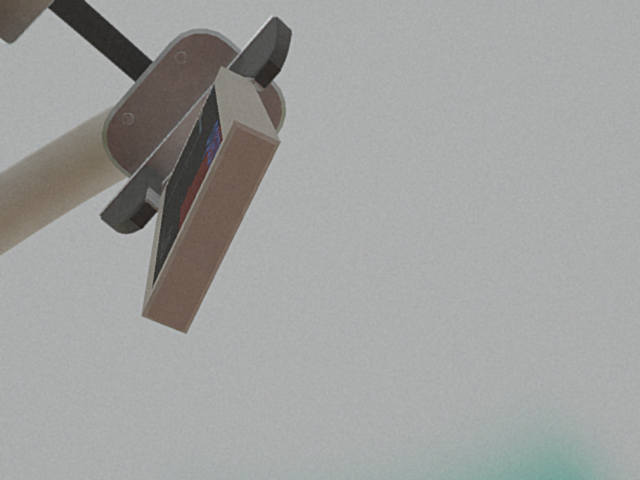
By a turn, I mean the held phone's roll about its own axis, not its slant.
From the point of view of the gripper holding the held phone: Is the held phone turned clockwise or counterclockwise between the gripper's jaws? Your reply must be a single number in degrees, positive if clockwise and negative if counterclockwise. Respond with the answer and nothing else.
16
